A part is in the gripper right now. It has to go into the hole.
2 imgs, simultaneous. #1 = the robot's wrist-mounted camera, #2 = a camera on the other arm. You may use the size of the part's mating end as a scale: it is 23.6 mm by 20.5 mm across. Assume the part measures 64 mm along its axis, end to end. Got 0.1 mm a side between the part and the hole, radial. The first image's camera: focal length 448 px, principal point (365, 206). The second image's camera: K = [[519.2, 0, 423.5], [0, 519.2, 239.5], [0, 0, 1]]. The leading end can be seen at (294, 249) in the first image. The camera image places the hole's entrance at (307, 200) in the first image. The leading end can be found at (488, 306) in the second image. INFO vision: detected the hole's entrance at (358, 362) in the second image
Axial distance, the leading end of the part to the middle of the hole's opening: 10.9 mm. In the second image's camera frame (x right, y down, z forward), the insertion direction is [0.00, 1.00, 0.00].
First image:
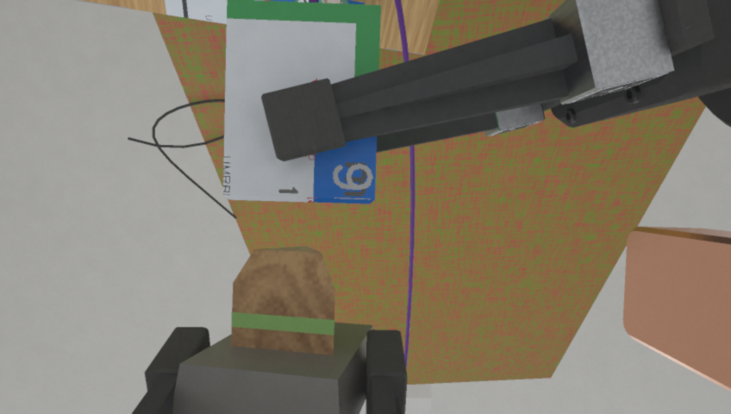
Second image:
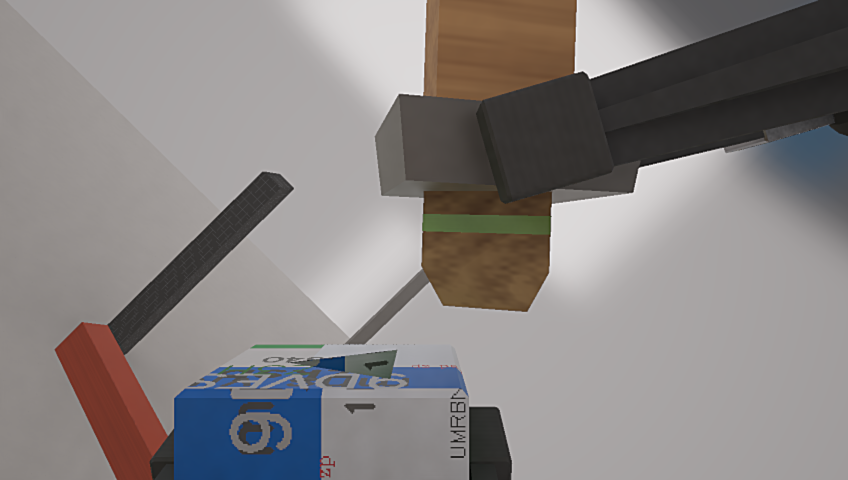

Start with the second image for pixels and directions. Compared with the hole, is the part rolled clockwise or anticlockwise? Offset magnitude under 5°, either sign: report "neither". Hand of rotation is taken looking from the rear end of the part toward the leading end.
anticlockwise

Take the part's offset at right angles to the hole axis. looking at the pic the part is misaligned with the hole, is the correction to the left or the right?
to the left

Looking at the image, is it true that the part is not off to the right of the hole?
No

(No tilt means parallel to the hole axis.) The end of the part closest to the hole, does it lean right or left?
It leans left.

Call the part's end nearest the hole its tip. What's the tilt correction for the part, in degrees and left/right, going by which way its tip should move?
2° right

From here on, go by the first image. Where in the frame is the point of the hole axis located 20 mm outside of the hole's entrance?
(305, 269)

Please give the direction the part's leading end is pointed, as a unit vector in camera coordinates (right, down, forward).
[0.03, -1.00, 0.00]

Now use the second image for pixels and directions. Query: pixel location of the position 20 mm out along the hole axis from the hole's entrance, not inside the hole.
(358, 259)

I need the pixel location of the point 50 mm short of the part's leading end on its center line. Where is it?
(497, 48)

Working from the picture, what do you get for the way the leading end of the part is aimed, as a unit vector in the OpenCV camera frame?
[-0.03, 1.00, 0.00]

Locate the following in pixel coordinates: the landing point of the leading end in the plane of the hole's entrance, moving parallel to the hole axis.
(488, 362)

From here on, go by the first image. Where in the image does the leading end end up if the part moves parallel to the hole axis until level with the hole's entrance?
(295, 202)
